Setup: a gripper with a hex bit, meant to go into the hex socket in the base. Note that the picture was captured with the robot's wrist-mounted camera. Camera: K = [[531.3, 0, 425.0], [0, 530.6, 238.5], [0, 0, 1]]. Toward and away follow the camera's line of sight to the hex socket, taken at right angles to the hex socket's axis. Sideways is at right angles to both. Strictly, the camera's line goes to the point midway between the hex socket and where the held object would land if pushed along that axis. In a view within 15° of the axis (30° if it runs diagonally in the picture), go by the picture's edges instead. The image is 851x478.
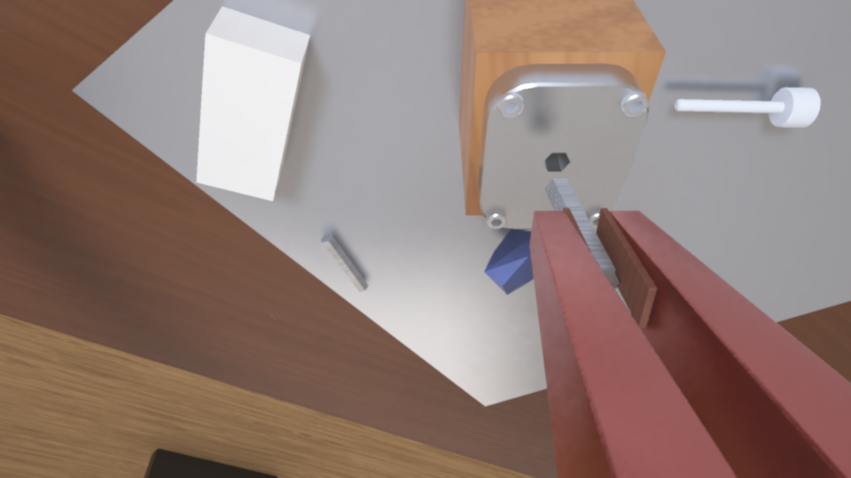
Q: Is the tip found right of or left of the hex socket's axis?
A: Left

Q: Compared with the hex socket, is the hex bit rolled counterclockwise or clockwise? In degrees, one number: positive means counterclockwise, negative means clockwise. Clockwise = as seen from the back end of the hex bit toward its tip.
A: 0

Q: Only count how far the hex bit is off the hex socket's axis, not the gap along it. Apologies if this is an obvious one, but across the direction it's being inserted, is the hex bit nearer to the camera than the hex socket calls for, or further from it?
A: nearer

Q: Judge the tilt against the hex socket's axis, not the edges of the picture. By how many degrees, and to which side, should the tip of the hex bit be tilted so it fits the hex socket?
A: 6° to the right

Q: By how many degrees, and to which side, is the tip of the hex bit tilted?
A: 6° to the left

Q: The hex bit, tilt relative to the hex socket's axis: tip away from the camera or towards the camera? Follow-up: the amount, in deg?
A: 15 deg away

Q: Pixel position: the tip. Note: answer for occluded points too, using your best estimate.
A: (557, 188)

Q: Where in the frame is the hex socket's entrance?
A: (556, 162)

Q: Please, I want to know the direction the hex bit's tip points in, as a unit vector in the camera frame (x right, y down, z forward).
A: [0.00, -0.52, 0.86]

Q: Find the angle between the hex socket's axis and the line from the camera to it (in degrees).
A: 41

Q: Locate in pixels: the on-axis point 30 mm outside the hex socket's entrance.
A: (577, 238)

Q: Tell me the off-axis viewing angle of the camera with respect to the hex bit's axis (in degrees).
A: 29

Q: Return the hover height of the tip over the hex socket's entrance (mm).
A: 14.1

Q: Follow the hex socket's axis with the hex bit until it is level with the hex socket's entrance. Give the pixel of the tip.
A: (549, 155)

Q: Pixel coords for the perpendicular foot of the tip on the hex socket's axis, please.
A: (565, 195)

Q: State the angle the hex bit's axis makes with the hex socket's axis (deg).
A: 16
